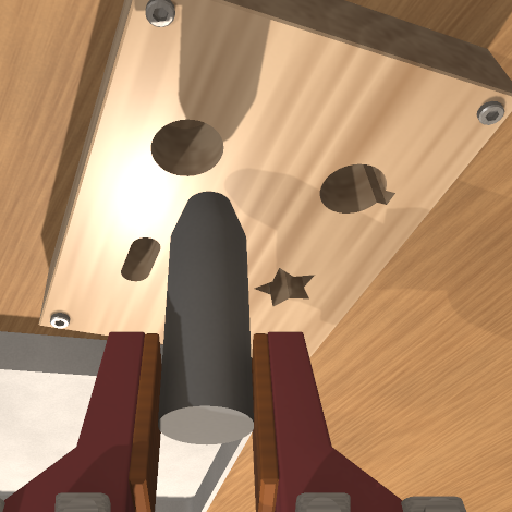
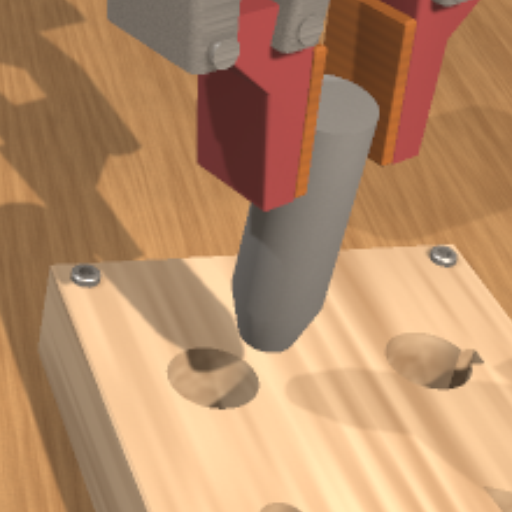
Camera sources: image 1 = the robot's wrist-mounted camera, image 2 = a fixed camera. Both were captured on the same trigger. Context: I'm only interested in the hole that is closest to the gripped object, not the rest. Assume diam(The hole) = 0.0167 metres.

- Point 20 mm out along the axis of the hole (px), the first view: [189, 210]
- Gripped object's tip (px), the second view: [266, 332]
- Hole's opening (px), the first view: [187, 148]
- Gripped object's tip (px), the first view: [208, 206]
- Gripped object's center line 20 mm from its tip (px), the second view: [290, 244]
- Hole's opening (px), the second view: [213, 377]
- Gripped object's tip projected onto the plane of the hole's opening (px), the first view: [206, 168]

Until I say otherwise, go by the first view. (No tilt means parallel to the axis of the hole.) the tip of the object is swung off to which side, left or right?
right

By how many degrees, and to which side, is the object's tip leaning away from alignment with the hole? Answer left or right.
3 degrees, right

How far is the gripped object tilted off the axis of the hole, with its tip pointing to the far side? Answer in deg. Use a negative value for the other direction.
-4

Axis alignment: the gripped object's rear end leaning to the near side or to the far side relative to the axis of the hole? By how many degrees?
4° to the far side

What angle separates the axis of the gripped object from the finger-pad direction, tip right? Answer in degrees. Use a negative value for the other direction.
0
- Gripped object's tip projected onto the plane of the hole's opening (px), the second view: [252, 390]

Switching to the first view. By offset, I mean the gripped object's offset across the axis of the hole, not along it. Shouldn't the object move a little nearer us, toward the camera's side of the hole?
Yes

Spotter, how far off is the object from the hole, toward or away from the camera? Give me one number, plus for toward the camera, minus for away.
-6.0 mm
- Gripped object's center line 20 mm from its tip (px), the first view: [207, 282]
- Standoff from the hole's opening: 13.1 mm

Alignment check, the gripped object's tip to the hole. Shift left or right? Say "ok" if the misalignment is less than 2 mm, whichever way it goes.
Left

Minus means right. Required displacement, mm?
4.1 mm
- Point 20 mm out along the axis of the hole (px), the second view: [233, 287]
